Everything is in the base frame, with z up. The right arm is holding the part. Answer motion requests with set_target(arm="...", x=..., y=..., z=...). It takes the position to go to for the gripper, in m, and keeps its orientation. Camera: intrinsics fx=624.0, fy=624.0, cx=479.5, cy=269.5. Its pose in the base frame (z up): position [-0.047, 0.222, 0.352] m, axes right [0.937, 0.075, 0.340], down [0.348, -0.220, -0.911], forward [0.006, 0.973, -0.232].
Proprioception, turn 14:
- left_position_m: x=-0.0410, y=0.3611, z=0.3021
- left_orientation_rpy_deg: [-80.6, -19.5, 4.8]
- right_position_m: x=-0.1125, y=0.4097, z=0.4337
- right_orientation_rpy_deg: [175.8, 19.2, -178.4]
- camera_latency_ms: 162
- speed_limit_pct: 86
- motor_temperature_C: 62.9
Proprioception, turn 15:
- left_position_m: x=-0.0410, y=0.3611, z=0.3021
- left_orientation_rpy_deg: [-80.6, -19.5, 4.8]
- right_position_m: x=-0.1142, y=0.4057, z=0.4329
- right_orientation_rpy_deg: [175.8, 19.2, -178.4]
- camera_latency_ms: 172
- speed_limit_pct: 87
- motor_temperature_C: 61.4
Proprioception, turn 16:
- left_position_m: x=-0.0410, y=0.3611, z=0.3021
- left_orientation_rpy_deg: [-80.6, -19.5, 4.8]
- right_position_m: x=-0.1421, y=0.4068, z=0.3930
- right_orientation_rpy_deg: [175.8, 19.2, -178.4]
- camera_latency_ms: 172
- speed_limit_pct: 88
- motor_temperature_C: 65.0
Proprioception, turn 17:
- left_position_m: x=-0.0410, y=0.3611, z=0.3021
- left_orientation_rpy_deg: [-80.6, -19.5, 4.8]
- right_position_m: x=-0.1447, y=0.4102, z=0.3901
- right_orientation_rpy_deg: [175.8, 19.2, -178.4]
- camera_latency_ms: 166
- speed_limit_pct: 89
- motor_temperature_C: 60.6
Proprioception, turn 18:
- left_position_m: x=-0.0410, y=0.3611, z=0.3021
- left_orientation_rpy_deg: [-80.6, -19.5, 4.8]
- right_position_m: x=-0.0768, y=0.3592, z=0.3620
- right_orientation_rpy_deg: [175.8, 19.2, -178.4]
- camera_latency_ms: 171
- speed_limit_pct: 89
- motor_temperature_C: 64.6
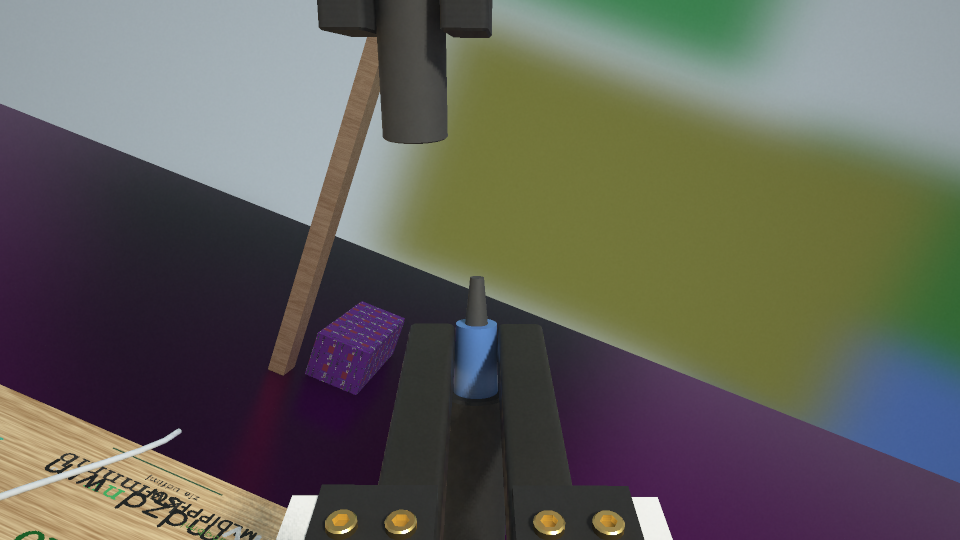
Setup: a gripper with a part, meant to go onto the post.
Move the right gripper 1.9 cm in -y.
set_target(arm="right", x=-0.0768, y=0.3402, z=0.3620)
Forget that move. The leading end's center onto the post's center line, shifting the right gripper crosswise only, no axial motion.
set_target(arm="right", x=-0.0634, y=0.3589, z=0.3667)
